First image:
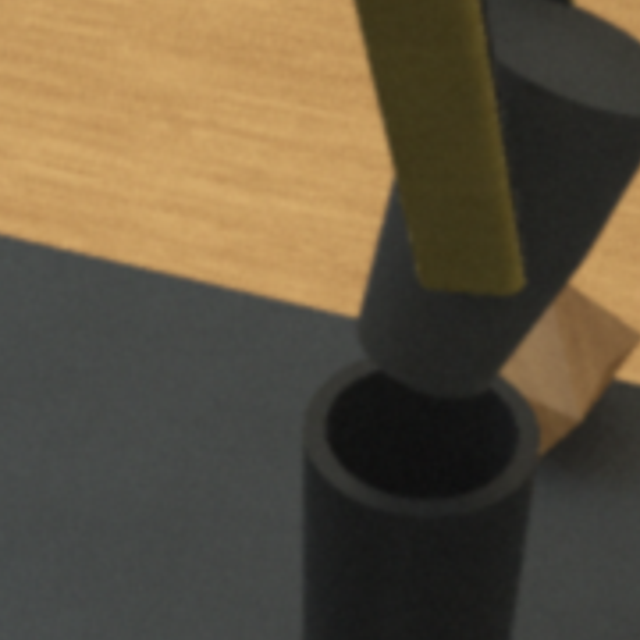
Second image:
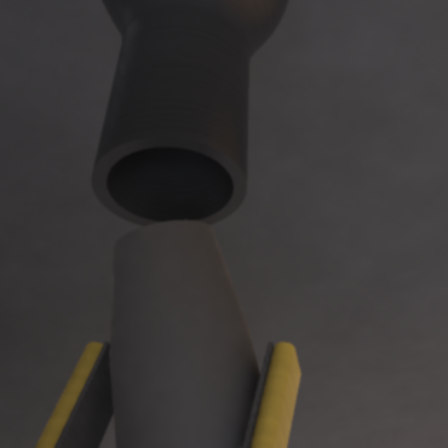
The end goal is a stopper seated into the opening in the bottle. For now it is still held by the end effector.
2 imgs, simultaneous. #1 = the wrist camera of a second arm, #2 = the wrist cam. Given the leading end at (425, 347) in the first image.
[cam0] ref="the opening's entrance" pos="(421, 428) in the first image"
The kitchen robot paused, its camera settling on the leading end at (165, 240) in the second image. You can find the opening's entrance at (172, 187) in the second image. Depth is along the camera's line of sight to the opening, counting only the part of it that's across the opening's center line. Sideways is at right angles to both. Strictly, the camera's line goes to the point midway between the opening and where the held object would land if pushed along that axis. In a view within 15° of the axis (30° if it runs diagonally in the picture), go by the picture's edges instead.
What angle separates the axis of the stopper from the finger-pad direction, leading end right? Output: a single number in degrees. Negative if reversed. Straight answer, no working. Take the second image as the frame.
-18

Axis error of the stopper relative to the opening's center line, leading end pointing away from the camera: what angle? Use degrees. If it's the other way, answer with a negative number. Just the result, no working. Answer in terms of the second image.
-13

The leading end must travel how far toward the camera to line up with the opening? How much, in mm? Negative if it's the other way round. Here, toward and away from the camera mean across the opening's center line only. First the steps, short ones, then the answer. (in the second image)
The second image: leading end at (165, 240), opening at (172, 187)
The first image: leading end at (425, 347), opening at (421, 428)
Let g be the gap along the axis, d the offset away from the second image's camera, and s the offset to the right in the second image
s ≈ -0.1 mm
In the second image it looks 9.3 mm out along the axis: 0.77 g + 0.64 d = 9.3
In the first image it looks 8.8 mm out along the axis: 0.72 g - 0.37 d + 0.59 s = 8.8
Solving: g = 12.2 mm, d = -0.2 mm
=> -0.2

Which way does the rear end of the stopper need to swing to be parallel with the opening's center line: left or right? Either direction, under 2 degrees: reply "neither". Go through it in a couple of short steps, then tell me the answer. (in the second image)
Leading end at (165, 240)
30 mm back along its center line: (193, 415)
If it were straight, that would be at (145, 410)
The difference has a component of 50.7 px right
At about 7.14 px/mm, that's 50.7 / 7.14 = 7.1 mm
Its rear end leans asin(7.1 / 30) = 14° that way, so its leading end points left
=> Left
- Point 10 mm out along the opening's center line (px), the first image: (426, 362)
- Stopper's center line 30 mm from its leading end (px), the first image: (538, 115)
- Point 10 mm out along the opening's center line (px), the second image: (166, 230)
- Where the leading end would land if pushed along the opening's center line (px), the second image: (171, 186)
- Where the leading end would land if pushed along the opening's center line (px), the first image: (419, 428)

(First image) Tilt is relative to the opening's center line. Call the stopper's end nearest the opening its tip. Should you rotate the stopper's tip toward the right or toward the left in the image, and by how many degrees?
Toward the right, 18°

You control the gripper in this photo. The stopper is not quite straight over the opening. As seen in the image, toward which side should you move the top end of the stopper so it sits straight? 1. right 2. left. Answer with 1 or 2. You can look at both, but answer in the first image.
2
